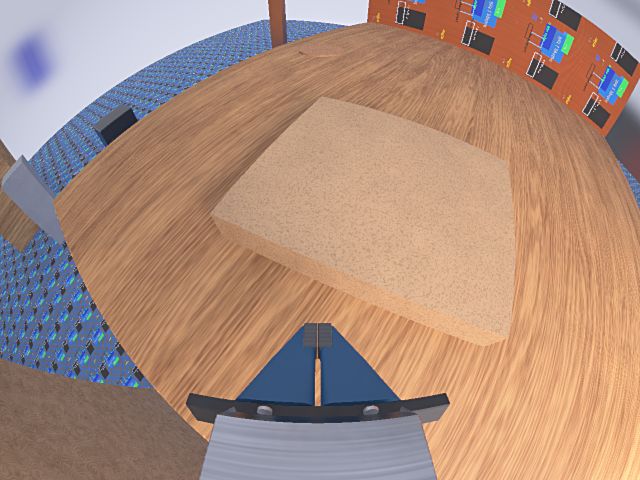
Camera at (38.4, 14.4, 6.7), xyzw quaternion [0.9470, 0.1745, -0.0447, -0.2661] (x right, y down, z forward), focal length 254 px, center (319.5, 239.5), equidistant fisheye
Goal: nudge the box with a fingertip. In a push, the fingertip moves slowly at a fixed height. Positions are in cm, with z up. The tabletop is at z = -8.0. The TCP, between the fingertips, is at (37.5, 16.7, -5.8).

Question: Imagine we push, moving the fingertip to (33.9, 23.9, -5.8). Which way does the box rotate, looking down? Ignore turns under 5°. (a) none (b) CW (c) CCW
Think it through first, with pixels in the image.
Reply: The push goes from (317, 329) to (305, 201).
In the image, it goes mostly up.
The center of mass is at (392, 188). Projected to the push's height, it's at (395, 180).
The push's line passes left of the center of mass.
Pushing up, left of the center of mass, turns it clockwise.
Answer: b

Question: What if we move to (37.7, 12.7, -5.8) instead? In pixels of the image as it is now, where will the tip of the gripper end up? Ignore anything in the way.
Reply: (292, 404)

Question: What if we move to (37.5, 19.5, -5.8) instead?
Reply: (337, 279)

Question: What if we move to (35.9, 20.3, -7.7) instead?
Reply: (315, 272)

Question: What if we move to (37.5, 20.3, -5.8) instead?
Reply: (341, 267)

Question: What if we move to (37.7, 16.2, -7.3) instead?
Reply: (317, 342)
